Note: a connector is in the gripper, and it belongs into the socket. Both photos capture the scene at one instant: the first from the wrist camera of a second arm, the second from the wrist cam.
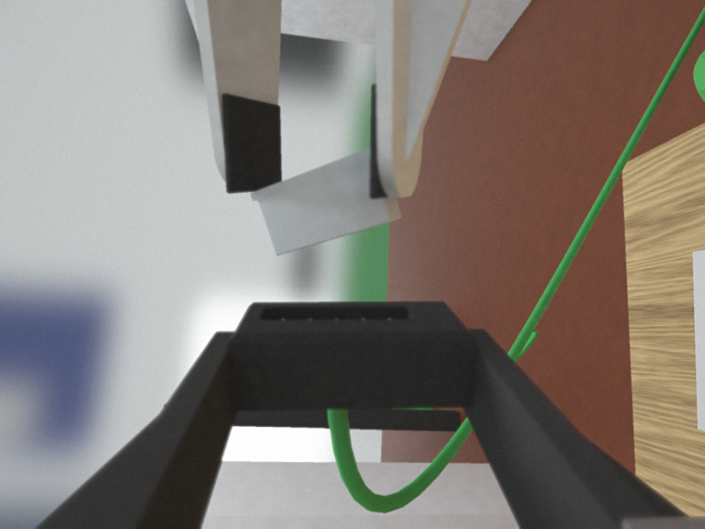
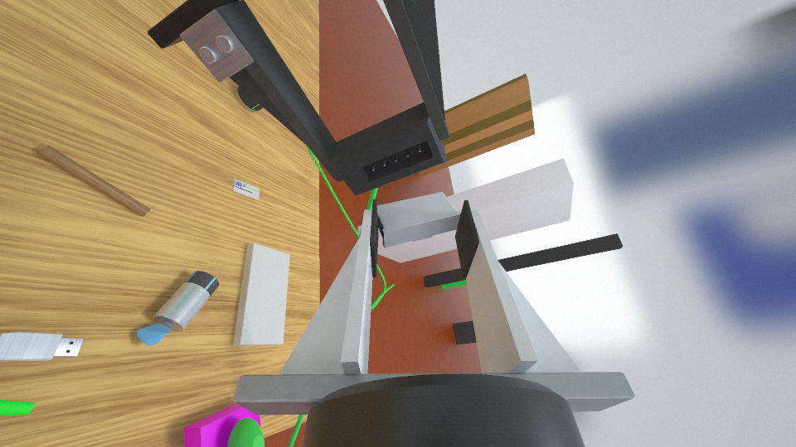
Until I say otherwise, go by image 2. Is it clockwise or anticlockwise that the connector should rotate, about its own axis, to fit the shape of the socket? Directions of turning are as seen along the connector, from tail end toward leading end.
anticlockwise

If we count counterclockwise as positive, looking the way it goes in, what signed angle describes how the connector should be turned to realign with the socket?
26°

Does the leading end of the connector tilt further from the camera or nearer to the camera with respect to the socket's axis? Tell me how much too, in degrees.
1° further

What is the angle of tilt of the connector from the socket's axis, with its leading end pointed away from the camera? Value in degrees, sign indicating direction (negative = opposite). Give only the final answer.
1

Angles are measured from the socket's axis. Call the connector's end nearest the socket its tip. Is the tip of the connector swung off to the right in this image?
No.

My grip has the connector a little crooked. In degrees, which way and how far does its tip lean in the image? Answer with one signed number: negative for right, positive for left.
19°

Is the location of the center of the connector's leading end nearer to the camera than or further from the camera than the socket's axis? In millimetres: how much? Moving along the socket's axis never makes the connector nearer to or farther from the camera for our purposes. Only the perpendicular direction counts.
13.0 mm further

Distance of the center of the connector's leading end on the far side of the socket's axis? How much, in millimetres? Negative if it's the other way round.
13.0

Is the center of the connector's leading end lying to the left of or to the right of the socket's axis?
right

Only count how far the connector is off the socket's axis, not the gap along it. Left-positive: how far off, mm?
-5.3 mm

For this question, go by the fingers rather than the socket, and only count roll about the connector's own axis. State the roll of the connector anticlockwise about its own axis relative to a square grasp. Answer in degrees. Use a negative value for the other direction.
0
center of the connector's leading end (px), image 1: (336, 237)
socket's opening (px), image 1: (336, 313)
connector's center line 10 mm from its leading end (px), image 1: (324, 198)
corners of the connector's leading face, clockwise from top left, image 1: (274, 256), (291, 249), (402, 216), (391, 222)
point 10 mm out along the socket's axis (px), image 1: (336, 269)
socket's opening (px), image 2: (395, 162)
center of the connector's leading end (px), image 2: (408, 205)
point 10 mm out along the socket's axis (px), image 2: (396, 176)
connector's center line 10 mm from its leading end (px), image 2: (417, 219)
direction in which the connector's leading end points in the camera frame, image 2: [-0.34, -0.66, 0.67]
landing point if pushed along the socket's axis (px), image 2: (407, 184)
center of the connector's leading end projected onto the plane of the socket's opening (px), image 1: (336, 295)

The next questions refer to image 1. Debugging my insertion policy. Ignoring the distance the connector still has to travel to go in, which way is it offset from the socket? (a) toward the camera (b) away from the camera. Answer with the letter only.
b
